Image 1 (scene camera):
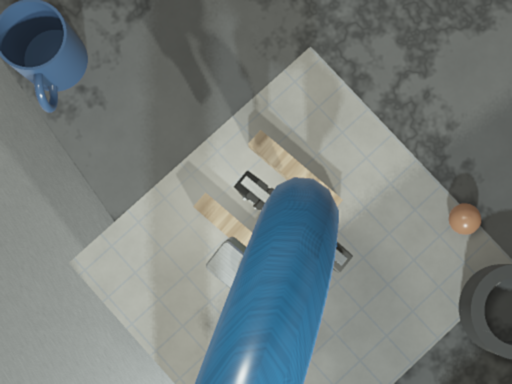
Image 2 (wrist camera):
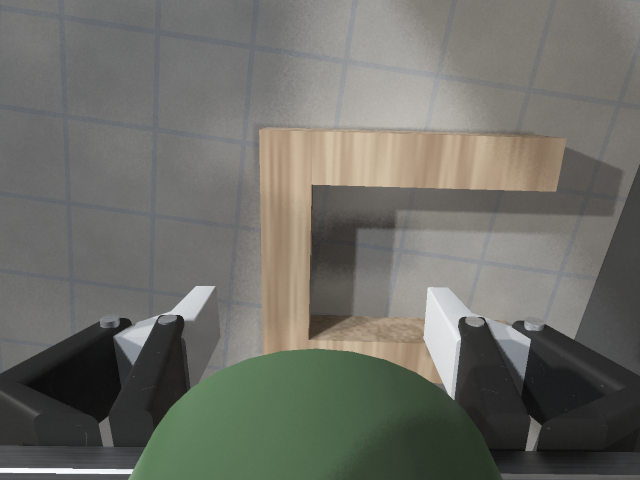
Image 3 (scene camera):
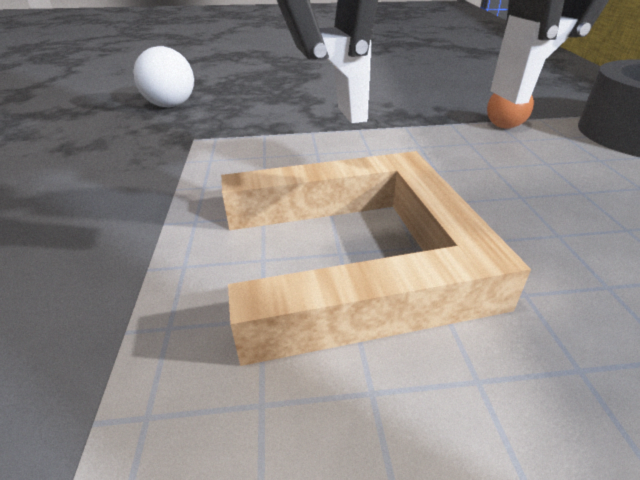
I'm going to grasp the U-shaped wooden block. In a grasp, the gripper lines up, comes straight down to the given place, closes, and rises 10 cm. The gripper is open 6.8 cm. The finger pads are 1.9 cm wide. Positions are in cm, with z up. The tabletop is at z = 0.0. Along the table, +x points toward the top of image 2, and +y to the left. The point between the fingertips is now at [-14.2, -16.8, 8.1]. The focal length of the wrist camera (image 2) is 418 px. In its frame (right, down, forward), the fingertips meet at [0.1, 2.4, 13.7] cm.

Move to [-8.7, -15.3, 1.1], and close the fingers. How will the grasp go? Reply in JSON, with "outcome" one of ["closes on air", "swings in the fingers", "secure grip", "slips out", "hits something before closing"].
{"outcome": "hits something before closing"}

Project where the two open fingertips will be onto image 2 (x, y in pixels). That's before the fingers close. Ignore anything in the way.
[214, 129] and [365, 129]

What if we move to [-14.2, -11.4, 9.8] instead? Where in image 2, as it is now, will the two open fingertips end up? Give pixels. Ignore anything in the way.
[19, 338] and [251, 339]

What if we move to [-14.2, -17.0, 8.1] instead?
[222, 312] and [429, 313]

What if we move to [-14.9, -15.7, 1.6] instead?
[228, 263] and [369, 264]

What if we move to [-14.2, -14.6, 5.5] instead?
[178, 280] and [352, 281]
